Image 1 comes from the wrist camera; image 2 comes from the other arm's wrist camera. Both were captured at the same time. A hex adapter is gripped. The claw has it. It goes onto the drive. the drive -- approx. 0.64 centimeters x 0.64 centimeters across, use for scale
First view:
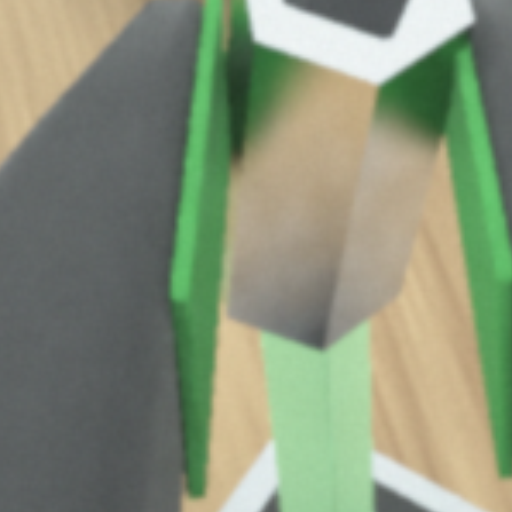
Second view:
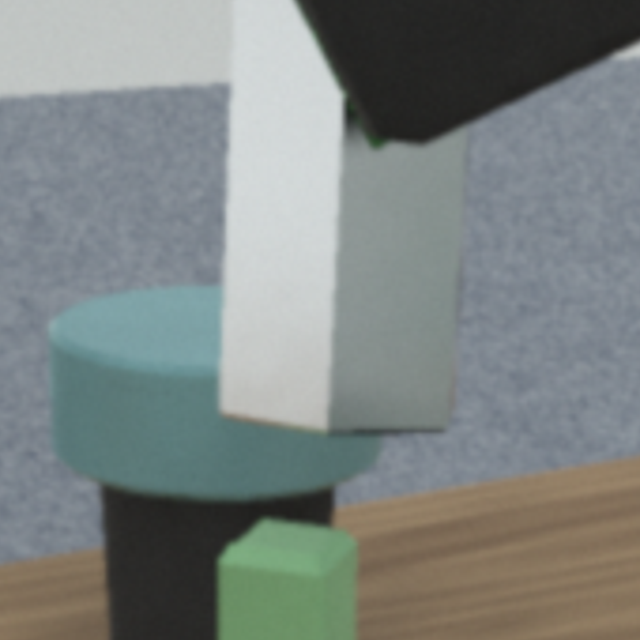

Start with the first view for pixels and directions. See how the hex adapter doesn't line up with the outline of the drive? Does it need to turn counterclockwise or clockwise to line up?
clockwise
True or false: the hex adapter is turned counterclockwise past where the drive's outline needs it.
True
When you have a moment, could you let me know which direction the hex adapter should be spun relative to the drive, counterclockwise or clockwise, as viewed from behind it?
Clockwise
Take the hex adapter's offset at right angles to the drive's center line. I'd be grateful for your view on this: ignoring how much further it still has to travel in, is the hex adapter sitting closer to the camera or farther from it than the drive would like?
closer
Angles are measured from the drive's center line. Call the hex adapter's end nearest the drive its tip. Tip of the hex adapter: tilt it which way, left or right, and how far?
6° to the right
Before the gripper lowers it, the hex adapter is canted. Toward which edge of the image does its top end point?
Right
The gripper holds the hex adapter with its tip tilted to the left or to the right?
The tip is tilted to the left.
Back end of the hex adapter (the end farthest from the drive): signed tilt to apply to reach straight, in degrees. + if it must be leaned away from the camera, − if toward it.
4°
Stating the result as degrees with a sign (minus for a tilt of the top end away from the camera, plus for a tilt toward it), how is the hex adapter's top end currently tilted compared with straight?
+4°
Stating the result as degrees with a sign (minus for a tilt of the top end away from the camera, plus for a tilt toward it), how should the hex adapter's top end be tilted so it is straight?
-4°
